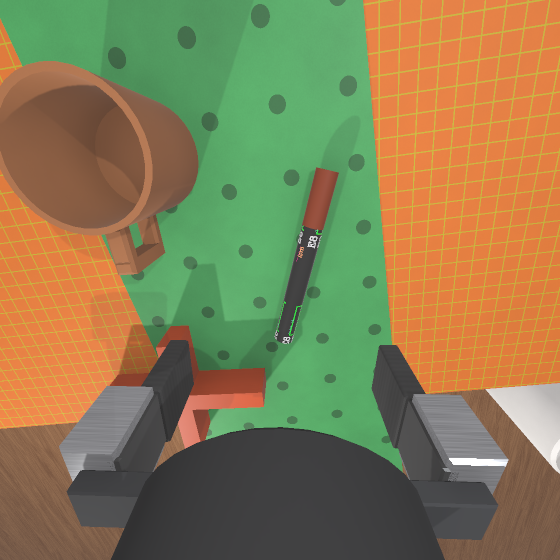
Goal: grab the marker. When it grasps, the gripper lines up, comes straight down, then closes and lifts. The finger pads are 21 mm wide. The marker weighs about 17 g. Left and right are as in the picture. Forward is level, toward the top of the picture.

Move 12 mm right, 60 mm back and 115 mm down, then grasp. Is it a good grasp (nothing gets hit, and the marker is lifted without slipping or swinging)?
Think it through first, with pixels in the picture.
Open fingertips: [253, 333] and [343, 335]
Their height above the table: 5 mm
Way in: clear.
The fingers overlap it by 11 mm from their tips.
Width at the pads: 16 mm
Once gripped, the pads press on it head-on.
Weight: about 17 g
Center of mass: [303, 263], 65 mm horizontally from the middle of where it's gripped
The pads can hold that.
Answer: Yes.

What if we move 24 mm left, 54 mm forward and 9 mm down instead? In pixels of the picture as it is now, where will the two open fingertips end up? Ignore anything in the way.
[120, 234] and [322, 238]

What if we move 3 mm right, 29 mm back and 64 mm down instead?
[230, 336] and [347, 338]
